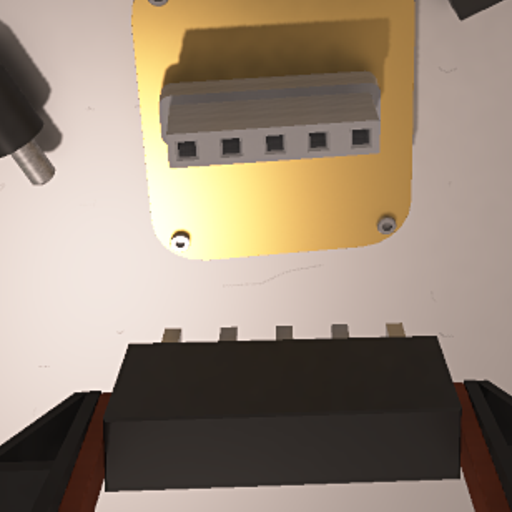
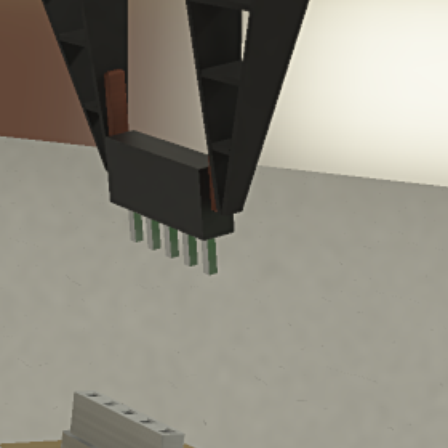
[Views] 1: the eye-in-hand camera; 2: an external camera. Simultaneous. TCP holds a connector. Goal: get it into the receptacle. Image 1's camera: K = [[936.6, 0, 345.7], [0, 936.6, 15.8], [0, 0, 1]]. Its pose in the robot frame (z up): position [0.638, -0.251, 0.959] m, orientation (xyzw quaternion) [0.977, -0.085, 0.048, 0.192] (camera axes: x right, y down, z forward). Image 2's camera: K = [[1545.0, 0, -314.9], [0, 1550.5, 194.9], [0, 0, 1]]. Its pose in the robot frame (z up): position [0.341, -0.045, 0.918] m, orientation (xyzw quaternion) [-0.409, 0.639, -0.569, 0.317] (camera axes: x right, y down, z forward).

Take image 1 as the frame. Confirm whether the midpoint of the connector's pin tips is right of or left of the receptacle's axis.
Left
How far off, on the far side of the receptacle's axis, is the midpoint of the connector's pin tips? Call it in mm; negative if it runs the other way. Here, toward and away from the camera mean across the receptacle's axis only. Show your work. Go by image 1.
Image 1: leading end at (284, 333), receptacle at (275, 144)
Image 2: leading end at (172, 256), receptacle at (127, 411)
Let g be the gap along the axis, d the offset away from image 1's camera, and s the offset to the right in image 1
s ≈ -1.7 mm
In image 1 it looks 27.3 mm out along the axis: 0.49 g + 0.87 d + 0.01 s = 27.3
In image 2 it looks 41.3 mm out along the axis: 0.97 g + 0.17 d + 0.2 s = 41.3
Solving: g = 41.5 mm, d = 8.0 mm
Answer: 8.0
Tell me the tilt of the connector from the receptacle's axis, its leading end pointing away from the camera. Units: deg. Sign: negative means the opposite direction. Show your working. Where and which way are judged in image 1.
If it were straight, the connector would be seen about 40° from end-on
It's seen about 26° from end-on
Its back end leans 40 - 26 = 14° towards the camera, so its leading end points away from the camera
Answer: 14
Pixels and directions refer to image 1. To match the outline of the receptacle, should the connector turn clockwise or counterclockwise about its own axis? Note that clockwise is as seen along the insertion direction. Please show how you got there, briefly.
Across its leading end, its midline runs from (165, 336) to (401, 330)
Matched to the receptacle, that would run from (165, 341) to (401, 326)
So it's rolled about 2° clockwise
Answer: Counterclockwise
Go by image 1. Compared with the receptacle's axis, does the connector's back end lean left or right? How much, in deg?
Left, 2 degrees
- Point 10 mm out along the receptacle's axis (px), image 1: (278, 172)
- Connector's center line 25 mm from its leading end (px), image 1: (284, 430)
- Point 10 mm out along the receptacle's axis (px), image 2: (131, 374)
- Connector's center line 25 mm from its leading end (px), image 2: (165, 164)
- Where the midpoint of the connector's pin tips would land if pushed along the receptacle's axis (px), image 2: (155, 411)
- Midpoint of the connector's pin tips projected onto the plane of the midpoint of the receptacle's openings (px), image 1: (269, 181)
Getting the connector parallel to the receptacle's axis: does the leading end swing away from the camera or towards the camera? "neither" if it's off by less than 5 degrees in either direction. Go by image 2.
Towards
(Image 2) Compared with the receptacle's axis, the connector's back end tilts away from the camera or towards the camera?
Towards
